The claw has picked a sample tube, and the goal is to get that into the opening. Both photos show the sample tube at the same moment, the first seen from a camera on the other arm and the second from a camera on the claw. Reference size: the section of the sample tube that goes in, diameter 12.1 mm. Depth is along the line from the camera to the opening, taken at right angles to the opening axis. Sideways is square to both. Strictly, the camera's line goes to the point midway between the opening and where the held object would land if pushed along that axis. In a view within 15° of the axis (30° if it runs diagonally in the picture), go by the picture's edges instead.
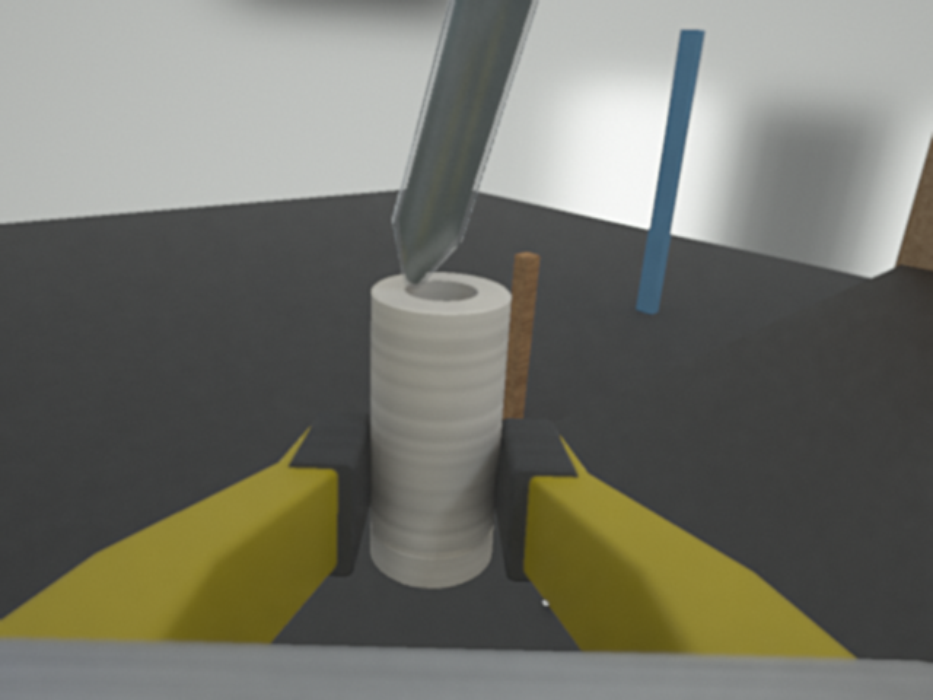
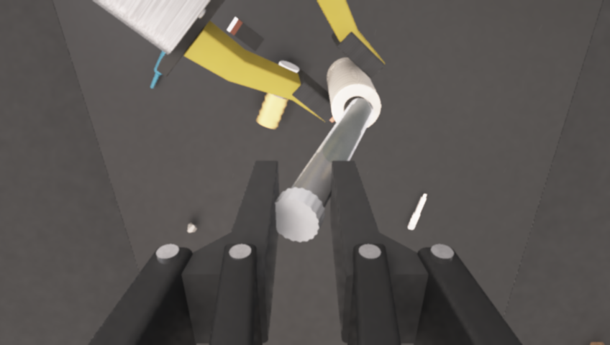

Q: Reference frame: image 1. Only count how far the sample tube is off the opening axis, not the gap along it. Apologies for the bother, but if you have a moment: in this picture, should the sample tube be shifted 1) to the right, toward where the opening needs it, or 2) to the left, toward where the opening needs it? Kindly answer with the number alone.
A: 1
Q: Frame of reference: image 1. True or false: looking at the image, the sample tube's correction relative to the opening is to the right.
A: True
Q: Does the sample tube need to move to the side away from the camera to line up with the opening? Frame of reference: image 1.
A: No
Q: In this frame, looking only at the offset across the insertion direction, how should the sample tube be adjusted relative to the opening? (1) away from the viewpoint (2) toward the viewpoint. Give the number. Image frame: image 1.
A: 2
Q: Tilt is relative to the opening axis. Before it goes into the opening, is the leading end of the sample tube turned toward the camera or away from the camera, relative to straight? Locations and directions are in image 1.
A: away
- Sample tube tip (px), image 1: [411, 284]
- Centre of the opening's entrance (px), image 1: [441, 290]
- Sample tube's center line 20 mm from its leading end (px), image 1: [442, 178]
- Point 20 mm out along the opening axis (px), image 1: [446, 172]
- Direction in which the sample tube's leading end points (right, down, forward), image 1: [-0.28, 0.79, 0.55]
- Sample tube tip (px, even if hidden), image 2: [365, 102]
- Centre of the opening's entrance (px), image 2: [356, 108]
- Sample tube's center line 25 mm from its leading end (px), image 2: [353, 121]
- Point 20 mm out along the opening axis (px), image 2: [361, 124]
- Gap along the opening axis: 0.001 m
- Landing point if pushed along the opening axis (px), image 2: [365, 102]
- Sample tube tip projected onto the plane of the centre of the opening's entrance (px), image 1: [411, 287]
